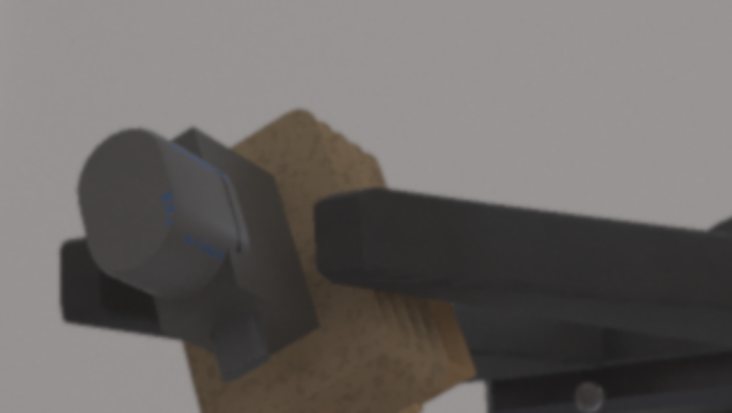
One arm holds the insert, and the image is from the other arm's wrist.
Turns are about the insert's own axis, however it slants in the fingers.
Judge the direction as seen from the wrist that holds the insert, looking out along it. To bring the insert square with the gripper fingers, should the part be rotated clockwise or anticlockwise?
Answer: anticlockwise

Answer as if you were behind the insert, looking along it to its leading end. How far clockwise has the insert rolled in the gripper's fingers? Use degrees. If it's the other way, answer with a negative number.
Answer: 22

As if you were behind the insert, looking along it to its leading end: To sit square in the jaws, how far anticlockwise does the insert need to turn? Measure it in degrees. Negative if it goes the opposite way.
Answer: 22
